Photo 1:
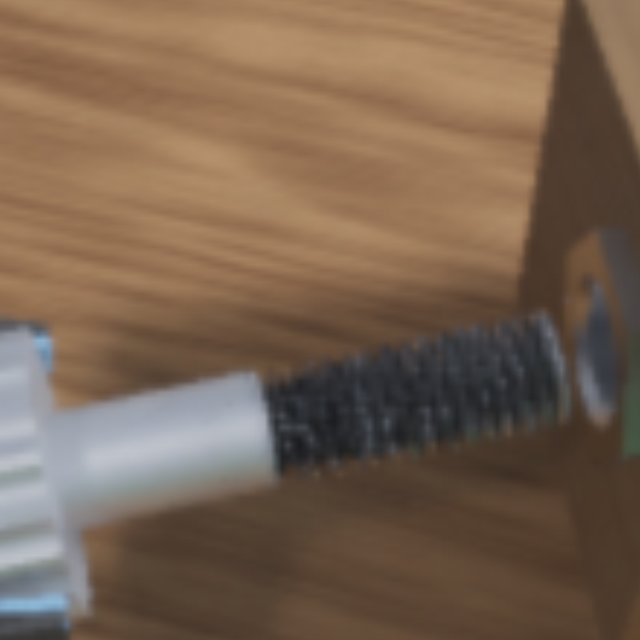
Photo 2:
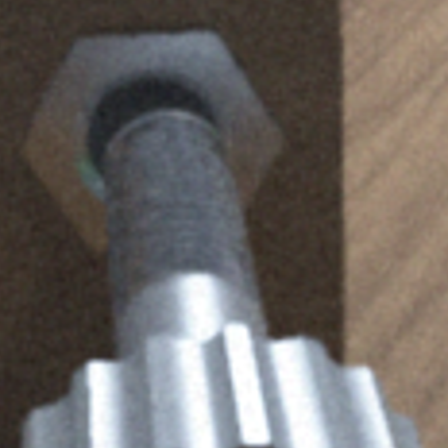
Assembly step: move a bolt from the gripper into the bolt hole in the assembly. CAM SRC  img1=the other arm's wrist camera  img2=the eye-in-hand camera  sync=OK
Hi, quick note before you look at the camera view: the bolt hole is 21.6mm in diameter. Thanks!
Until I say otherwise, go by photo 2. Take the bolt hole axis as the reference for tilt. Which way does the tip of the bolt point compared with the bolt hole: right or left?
Left

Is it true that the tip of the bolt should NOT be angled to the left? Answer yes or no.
yes

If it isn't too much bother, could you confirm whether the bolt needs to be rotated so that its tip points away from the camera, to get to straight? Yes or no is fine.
Yes

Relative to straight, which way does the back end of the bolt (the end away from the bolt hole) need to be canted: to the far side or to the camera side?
Camera side

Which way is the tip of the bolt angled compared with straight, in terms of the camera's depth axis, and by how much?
Toward the camera, 5°

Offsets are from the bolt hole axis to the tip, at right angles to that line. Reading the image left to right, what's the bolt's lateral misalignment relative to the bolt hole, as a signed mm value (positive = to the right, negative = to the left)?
+2.4 mm
